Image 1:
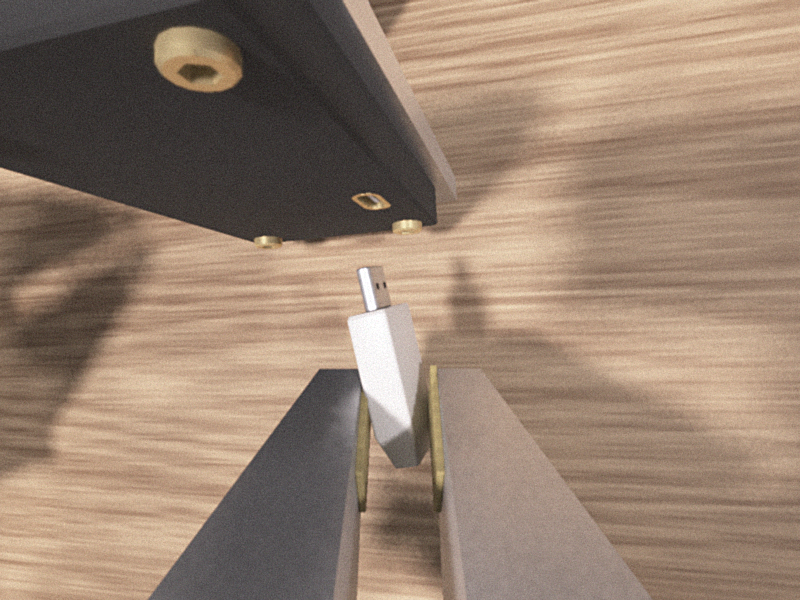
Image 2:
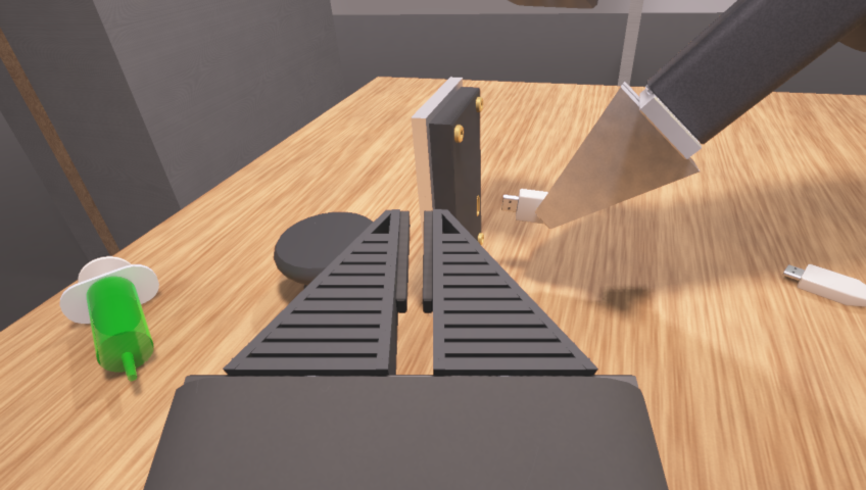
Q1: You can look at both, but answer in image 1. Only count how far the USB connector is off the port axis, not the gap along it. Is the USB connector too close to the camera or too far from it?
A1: Too close

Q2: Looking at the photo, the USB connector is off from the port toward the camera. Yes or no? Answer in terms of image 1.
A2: Yes

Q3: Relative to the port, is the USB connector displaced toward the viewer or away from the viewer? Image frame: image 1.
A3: Toward the viewer

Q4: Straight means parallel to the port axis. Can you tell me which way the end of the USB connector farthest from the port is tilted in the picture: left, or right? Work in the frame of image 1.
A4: Right

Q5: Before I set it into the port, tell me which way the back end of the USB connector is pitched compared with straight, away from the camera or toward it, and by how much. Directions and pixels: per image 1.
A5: Away from the camera by 4°

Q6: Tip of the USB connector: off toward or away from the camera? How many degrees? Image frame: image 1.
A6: Toward, 4°

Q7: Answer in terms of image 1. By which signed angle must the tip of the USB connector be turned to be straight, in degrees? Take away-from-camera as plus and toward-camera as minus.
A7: +4°

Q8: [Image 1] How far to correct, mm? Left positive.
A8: -1 mm

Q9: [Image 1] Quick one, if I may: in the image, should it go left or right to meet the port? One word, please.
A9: right

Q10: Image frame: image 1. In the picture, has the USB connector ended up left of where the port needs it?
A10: Yes
